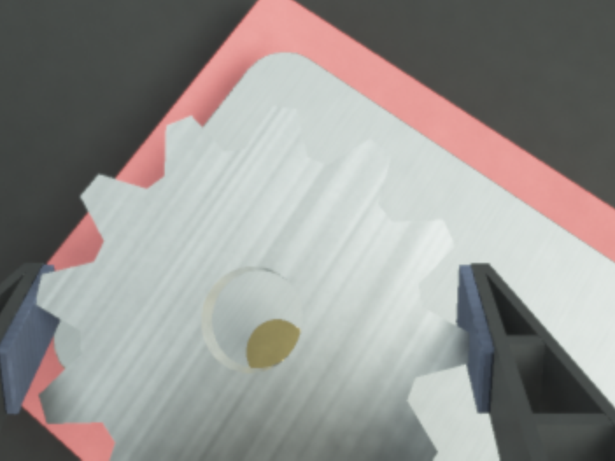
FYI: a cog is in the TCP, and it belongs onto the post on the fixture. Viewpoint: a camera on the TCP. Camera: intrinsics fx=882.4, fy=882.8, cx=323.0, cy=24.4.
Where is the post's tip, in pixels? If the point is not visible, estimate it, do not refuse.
(276, 351)

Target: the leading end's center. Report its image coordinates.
(258, 318)

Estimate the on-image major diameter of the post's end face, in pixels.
65 px

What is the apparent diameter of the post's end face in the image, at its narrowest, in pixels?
60 px

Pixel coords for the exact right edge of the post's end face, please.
(306, 350)

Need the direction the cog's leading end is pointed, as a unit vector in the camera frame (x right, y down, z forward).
[0.00, 0.32, 0.95]

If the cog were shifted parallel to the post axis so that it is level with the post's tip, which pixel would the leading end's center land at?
(286, 334)

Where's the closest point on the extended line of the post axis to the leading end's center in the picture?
(244, 340)

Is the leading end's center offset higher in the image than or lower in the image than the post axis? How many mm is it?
Higher, 3 mm

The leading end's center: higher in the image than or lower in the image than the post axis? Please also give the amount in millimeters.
Higher, 3 mm

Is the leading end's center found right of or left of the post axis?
Right

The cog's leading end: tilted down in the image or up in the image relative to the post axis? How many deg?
Up, 4 deg
